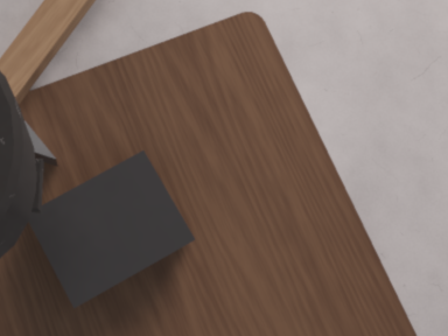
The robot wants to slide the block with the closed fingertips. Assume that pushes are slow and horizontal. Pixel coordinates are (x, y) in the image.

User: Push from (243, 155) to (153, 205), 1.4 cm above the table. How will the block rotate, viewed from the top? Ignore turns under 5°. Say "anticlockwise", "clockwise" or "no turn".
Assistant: no turn
